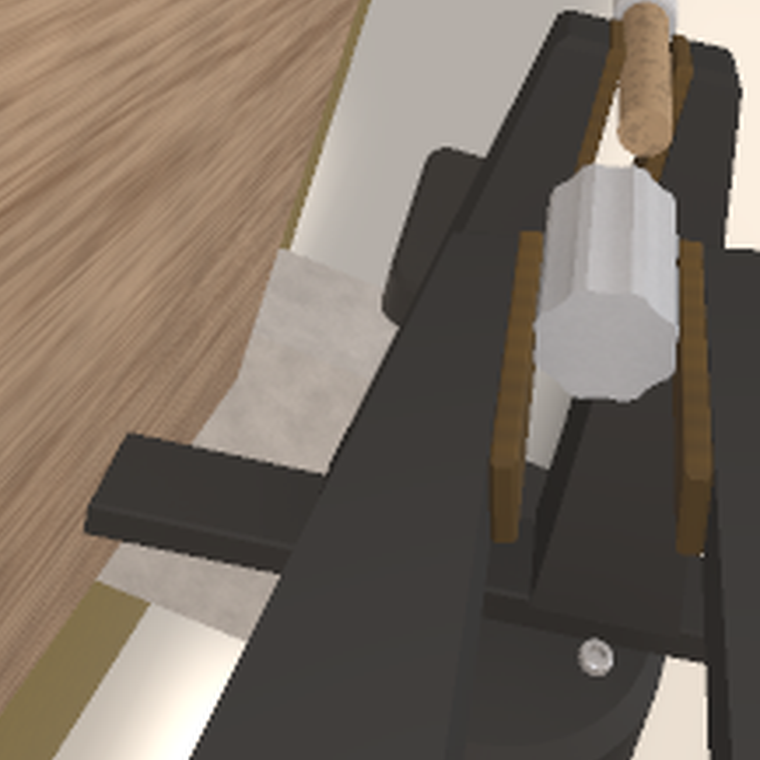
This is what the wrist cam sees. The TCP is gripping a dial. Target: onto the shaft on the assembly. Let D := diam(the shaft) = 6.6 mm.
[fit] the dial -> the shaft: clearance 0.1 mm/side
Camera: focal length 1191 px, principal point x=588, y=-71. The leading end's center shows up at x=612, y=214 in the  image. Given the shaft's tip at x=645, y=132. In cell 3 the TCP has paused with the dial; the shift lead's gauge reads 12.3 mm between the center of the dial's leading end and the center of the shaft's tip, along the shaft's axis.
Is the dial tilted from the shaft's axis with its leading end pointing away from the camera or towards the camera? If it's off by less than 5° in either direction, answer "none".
none
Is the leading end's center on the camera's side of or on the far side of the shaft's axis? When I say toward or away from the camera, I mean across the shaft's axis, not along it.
Far side
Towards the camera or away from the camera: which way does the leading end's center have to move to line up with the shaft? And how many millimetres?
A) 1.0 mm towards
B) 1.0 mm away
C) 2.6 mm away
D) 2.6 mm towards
D
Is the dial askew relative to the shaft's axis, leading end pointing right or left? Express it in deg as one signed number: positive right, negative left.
0.5
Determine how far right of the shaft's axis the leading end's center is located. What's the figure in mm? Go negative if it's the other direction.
-3.5
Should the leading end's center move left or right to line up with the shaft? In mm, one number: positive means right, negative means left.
3.5
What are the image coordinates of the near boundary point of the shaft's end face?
x=645, y=108
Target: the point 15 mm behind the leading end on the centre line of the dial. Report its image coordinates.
x=606, y=312
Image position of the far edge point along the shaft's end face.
x=644, y=156
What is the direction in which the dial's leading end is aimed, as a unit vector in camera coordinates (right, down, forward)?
[0.05, -0.42, 0.90]
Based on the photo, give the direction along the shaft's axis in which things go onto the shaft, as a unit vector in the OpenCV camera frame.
[0.04, -0.39, 0.92]
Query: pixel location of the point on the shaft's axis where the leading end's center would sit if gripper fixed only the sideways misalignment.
x=645, y=195
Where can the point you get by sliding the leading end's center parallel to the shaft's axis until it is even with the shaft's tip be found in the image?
x=614, y=150
